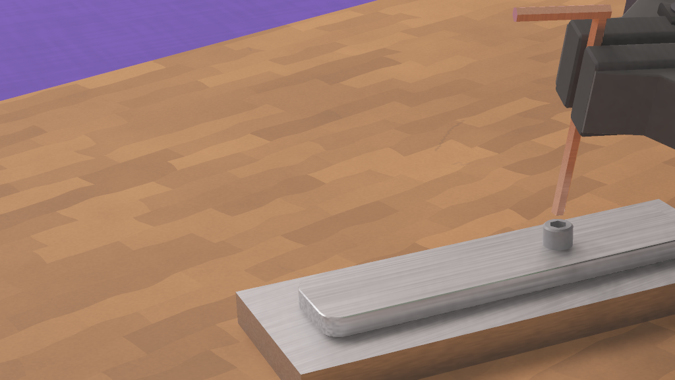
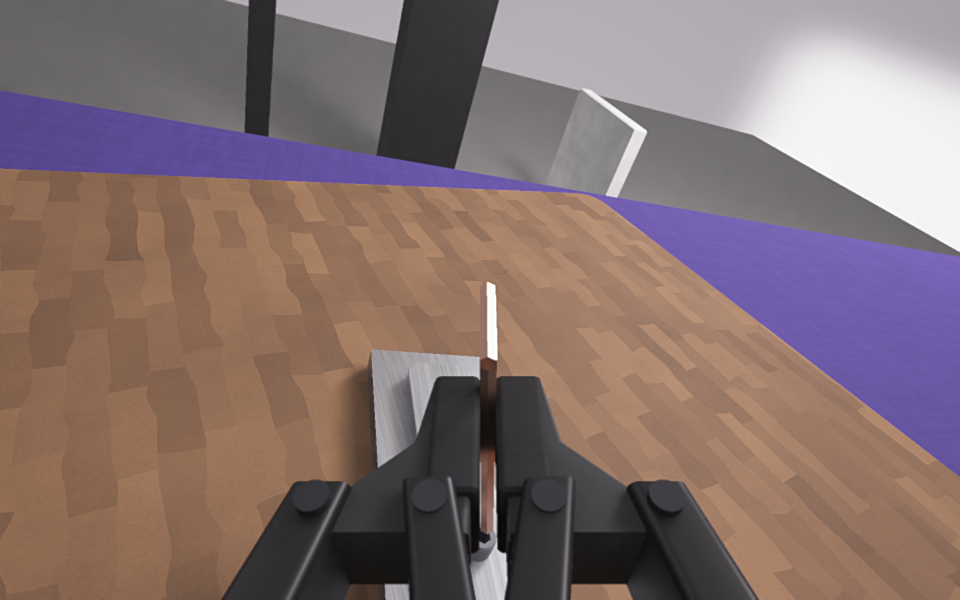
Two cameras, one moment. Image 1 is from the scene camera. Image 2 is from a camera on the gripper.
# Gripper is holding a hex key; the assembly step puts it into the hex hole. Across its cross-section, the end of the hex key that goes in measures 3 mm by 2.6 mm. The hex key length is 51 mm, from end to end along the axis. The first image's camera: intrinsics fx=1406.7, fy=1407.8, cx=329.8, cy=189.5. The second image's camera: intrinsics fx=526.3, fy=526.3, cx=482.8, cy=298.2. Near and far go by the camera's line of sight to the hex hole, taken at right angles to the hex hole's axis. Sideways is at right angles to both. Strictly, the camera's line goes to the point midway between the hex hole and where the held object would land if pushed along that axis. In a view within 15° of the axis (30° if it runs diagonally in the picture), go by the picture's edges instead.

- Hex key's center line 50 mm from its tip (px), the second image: [488, 354]
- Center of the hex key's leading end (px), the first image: [557, 212]
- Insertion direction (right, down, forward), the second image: [-0.28, 0.80, 0.54]
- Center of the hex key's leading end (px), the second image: [486, 527]
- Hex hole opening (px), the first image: [558, 224]
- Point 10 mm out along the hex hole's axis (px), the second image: [496, 508]
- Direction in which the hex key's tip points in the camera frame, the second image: [0.00, 0.79, 0.61]
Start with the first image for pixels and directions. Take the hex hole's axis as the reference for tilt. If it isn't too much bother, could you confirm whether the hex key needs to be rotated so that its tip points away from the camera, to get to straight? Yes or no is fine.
No
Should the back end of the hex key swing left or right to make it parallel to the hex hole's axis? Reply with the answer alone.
Left
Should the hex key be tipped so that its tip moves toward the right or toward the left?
Its tip should move toward the right.
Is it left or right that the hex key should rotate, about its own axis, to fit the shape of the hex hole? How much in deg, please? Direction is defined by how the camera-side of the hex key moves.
Right, 12°
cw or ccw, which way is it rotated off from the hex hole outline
cw
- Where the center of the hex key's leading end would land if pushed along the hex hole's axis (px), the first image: [557, 224]
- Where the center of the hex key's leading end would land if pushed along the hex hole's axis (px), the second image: [483, 535]
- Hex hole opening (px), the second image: [482, 535]
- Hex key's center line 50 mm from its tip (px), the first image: [601, 10]
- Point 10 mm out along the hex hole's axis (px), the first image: [559, 181]
